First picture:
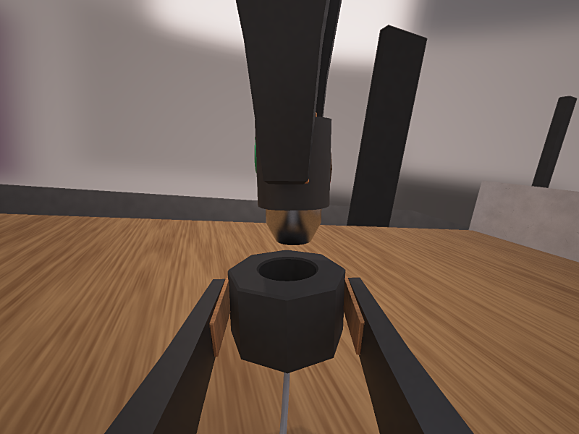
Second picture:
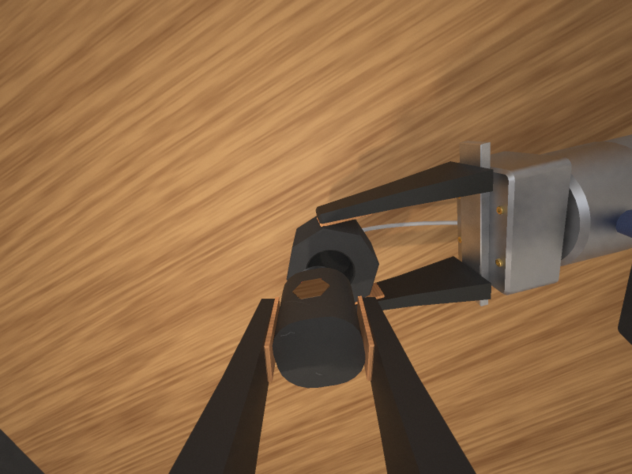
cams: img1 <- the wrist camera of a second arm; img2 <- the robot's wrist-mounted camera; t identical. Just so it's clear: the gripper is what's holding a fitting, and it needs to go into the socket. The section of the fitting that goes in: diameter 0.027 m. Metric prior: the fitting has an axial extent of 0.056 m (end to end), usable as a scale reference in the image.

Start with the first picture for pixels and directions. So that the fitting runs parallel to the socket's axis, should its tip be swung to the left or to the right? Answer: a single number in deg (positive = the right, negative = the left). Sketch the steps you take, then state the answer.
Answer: Tip at (293, 239)
20 mm back along its center line: (293, 199)
If it were straight, that would be at (293, 199)
The difference has a component of 0.1 px to the left
At about 2.08 px/mm, that's 0.1 / 2.08 = 0.0 mm
Its rear end leans asin(0.0 / 20) = 0° that way
So: 0
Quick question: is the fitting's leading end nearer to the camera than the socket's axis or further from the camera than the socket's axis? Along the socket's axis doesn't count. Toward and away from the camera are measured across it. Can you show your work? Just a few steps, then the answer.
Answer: The first picture: tip at (293, 239), socket at (287, 267)
The second picture: tip at (318, 280), socket at (330, 272)
Let g be the gap along the axis, d the offset away from the first picture's camera, and s the offset to the right in the first picture
s ≈ 3.1 mm
In the first picture it looks 13.8 mm out along the axis: 0.92 g + 0.39 d = 13.8
In the second picture it looks -6.9 mm across the axis (right is positive): -0.99 d - 0.12 s = -6.9
Solving: g = 12.2 mm, d = 6.6 mm
So: further
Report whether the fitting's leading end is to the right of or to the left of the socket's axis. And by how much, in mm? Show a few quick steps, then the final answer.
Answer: Tip at (293, 239), socket at (287, 267)
Gap along the axis ≈ 12.2 mm
Pushed straight in, it lands at (293, 262)
Its miss has a component of 6.2 px to the right
Scale that way ≈ 2.02 px/mm
Offset = 6.2 / 2.02 = 3.1 mm
So: right, 3.1 mm
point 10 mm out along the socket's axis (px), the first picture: (287, 247)
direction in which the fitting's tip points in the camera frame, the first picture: [0.01, 0.97, 0.23]
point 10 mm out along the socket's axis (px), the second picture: (330, 280)
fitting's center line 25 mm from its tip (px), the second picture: (318, 306)
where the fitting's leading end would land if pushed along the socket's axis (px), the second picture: (318, 269)
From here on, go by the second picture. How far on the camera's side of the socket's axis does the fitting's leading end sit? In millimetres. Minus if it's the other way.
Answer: +1.9
